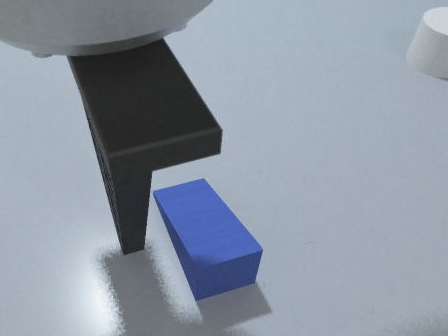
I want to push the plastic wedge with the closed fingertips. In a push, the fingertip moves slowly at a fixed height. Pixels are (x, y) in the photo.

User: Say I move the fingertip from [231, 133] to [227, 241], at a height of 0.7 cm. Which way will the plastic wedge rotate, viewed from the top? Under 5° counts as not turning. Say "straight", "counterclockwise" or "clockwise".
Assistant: straight
